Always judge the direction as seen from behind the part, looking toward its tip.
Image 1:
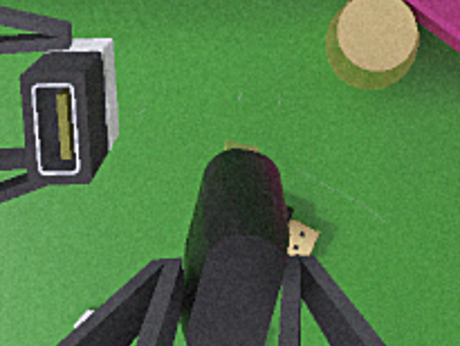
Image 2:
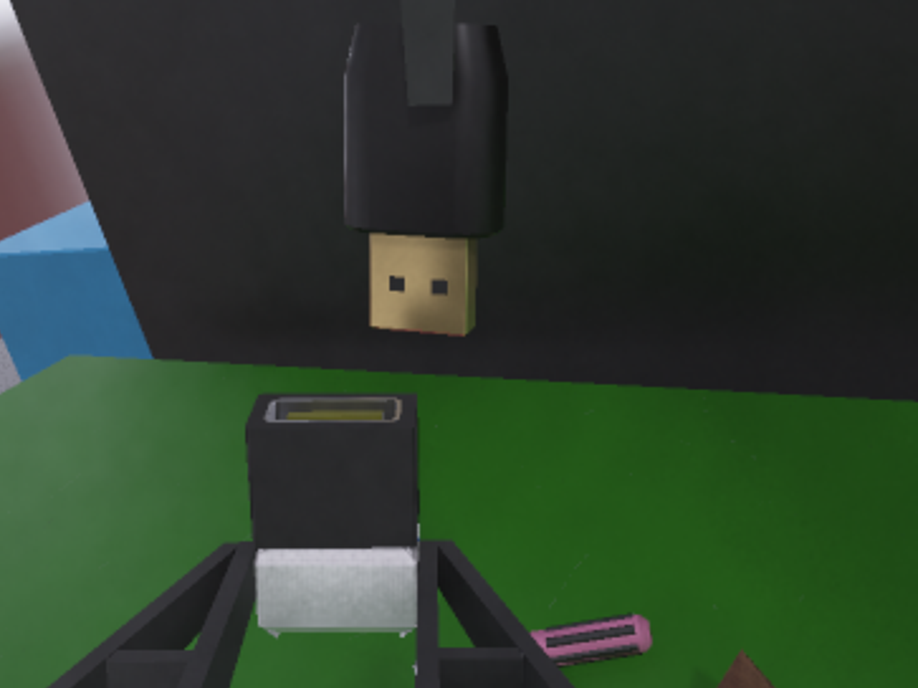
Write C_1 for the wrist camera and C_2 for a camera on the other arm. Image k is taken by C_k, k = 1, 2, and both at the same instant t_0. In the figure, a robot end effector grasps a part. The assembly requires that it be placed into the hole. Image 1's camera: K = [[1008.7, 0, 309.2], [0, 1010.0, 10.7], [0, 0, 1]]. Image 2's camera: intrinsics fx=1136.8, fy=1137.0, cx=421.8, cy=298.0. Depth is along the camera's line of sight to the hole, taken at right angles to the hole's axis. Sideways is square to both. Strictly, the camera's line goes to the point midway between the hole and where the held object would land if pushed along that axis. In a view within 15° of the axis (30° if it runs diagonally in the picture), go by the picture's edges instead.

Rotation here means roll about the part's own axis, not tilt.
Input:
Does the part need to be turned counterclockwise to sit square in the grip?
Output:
yes
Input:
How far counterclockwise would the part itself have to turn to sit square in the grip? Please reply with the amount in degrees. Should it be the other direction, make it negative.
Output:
16
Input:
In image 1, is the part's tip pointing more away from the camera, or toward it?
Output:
away
